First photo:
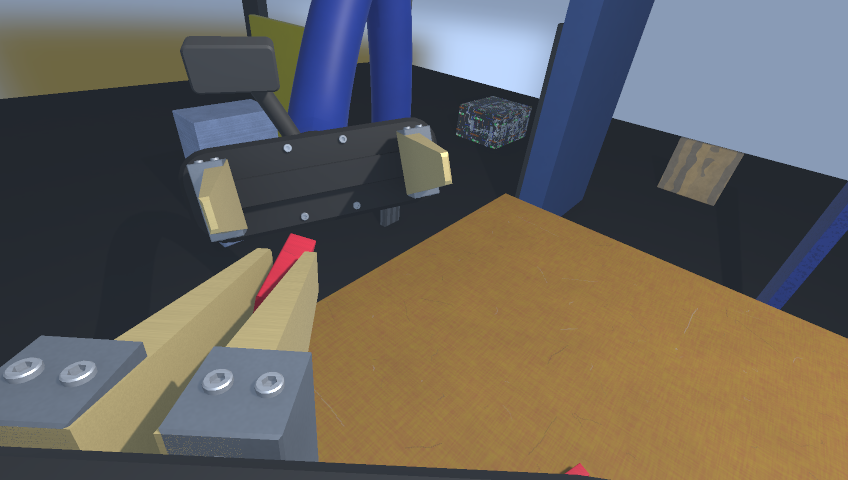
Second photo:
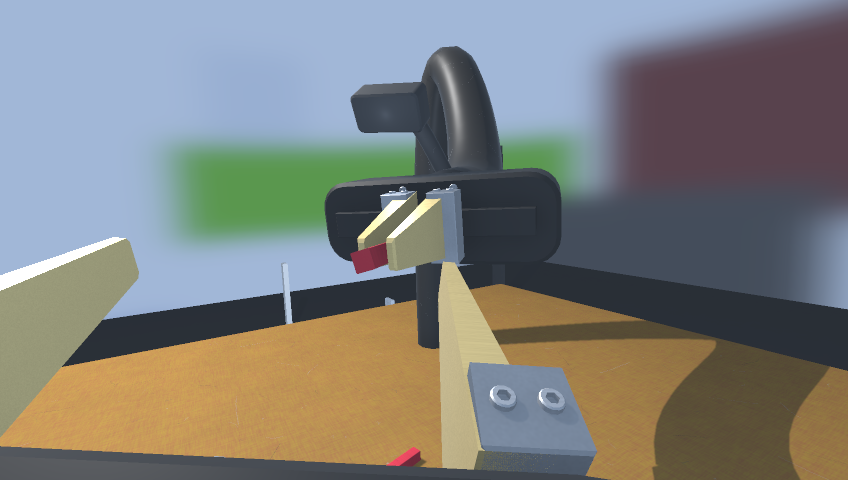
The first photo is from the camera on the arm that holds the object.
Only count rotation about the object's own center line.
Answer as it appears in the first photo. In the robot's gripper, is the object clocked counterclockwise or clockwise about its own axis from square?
Clockwise
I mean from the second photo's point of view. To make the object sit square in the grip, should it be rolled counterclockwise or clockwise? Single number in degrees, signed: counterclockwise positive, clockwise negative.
-15.5
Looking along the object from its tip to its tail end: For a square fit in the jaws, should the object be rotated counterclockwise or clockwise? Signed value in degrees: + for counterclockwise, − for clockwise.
-15.5
